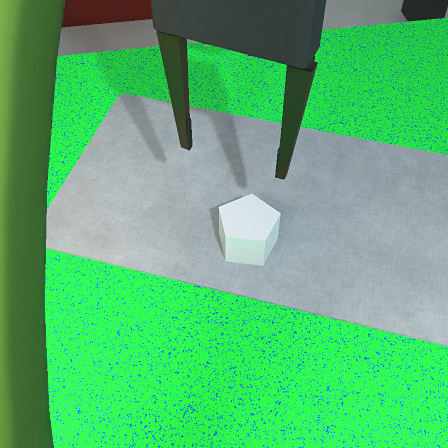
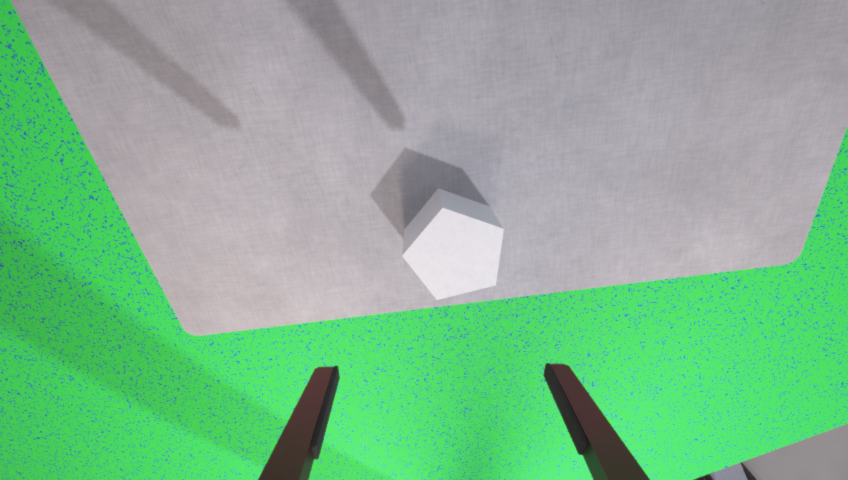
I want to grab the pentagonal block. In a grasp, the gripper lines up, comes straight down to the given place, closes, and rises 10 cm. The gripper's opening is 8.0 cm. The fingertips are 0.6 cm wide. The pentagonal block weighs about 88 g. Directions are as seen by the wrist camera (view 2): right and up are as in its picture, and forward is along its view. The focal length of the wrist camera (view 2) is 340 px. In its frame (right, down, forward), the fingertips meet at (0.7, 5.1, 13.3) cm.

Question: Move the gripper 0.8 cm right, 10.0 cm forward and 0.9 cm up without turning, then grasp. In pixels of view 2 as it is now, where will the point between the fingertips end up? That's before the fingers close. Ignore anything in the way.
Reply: (445, 300)

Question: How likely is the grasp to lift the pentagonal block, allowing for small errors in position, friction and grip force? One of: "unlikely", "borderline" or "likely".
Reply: unlikely

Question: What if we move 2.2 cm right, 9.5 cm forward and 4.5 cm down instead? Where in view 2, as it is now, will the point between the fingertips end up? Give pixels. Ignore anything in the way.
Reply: (468, 383)

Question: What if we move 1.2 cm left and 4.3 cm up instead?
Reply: (412, 260)

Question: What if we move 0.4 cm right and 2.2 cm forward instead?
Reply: (447, 351)

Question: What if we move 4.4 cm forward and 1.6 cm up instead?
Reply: (437, 306)

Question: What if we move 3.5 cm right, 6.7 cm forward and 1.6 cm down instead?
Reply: (495, 353)

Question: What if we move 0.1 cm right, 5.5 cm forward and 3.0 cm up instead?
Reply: (439, 276)

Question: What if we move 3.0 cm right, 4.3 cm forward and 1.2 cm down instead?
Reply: (496, 361)

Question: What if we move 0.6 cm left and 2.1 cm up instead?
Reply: (428, 315)
